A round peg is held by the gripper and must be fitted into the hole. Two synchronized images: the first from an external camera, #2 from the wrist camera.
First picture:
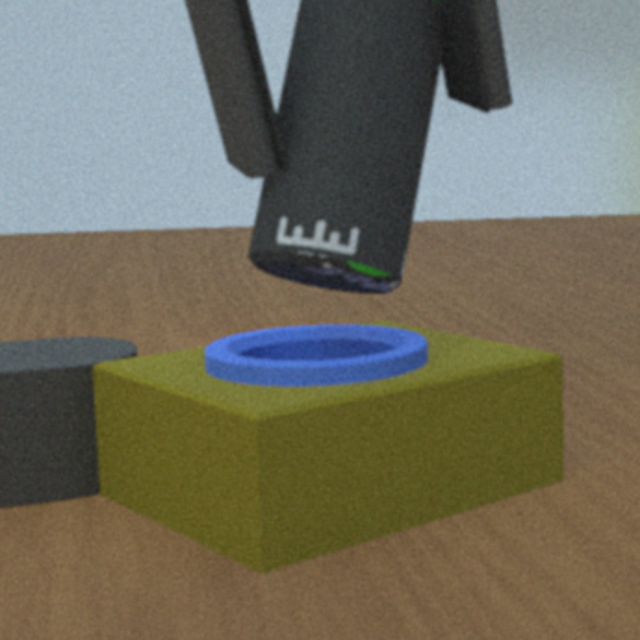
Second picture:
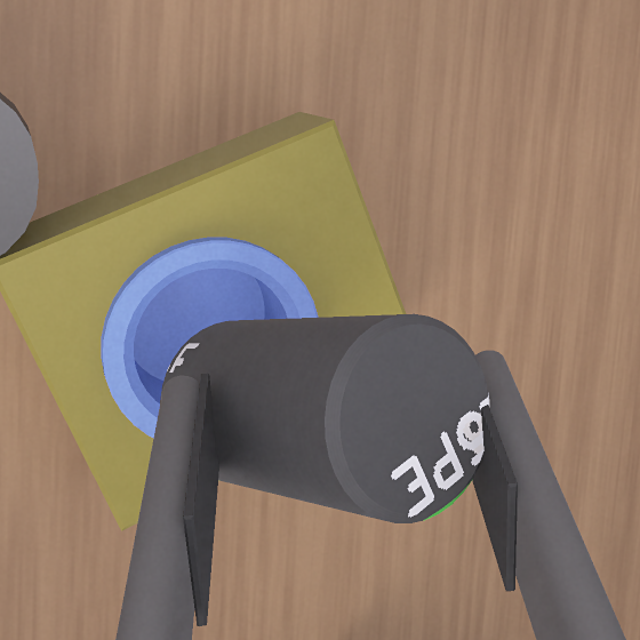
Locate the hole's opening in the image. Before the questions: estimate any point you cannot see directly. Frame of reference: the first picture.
[318, 342]

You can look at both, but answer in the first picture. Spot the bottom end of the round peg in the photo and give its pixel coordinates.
[324, 278]

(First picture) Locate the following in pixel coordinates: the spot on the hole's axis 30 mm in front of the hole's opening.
[313, 185]

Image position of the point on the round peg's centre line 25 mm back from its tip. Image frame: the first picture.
[348, 149]

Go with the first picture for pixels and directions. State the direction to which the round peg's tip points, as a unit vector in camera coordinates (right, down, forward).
[-0.15, 0.97, -0.19]

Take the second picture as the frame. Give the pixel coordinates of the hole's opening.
[216, 347]

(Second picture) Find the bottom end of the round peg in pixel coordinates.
[232, 399]

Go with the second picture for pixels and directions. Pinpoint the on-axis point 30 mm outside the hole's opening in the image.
[251, 397]

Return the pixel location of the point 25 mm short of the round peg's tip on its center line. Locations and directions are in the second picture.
[303, 406]

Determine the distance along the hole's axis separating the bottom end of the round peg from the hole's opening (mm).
13.2

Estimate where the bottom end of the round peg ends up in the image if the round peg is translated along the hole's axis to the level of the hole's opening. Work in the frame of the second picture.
[217, 377]

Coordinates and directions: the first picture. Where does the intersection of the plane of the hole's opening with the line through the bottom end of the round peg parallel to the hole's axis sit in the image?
[326, 348]

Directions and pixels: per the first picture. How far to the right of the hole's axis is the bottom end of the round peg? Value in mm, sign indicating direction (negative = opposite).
1.4

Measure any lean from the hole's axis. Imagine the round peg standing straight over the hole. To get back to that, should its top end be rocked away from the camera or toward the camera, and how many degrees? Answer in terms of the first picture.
Toward the camera, 17 degrees.

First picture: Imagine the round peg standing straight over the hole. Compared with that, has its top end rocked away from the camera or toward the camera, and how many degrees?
Away from the camera, 17 degrees.

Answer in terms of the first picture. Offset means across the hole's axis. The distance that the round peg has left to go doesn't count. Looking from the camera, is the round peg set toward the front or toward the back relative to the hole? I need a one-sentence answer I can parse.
It is set toward the front.

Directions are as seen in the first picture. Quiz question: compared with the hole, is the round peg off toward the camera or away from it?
Toward it

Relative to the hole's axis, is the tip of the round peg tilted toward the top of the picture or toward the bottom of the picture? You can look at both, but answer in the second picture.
down

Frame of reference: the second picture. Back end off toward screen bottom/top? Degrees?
Toward screen top, 13°
